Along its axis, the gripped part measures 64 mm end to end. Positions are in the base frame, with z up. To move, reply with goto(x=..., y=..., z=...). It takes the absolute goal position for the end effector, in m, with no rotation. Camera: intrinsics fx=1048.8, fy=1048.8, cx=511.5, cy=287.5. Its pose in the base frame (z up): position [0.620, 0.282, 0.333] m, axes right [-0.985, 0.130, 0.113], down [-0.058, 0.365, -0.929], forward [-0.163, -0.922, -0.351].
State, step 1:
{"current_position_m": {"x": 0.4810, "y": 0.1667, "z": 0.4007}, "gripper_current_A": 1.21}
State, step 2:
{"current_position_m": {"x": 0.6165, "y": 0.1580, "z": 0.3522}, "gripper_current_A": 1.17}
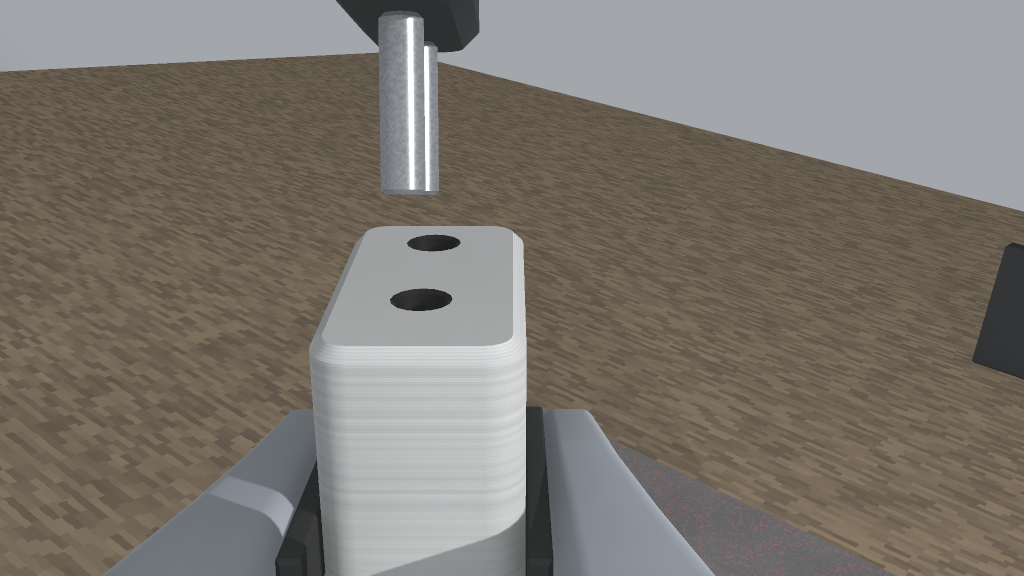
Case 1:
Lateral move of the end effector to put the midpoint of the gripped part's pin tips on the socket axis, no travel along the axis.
goto(x=0.6149, y=0.1554, z=0.3523)
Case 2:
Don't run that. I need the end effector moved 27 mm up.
goto(x=0.6165, y=0.1580, z=0.3792)
